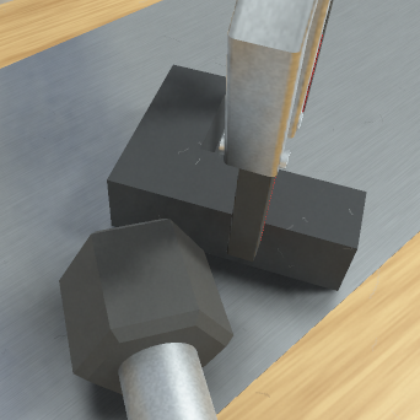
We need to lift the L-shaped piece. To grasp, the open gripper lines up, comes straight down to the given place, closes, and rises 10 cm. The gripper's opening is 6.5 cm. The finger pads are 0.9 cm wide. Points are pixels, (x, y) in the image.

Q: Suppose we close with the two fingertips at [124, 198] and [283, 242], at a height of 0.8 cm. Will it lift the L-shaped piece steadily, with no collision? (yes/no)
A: no
